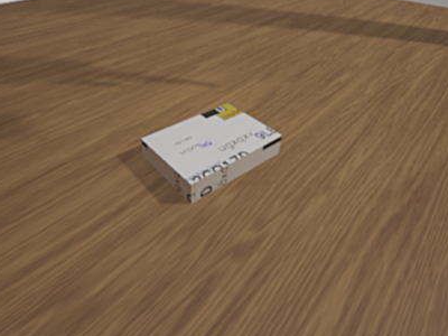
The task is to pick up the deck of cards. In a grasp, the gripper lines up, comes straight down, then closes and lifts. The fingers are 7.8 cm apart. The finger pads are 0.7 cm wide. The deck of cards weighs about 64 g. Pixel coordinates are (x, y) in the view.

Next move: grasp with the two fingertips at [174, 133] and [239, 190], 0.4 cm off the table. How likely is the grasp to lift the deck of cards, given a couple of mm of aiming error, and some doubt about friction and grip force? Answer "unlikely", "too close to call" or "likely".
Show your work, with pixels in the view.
Way in: clear.
The fingers overlap it by 1.3 cm from their tips.
Width at the pads: 5.8 cm
Once gripped, the pads press on it head-on.
Weight: about 64 g
Center of mass: [212, 146], 1.0 cm horizontally from the middle of where it's gripped
The pads can hold that.
Answer: likely
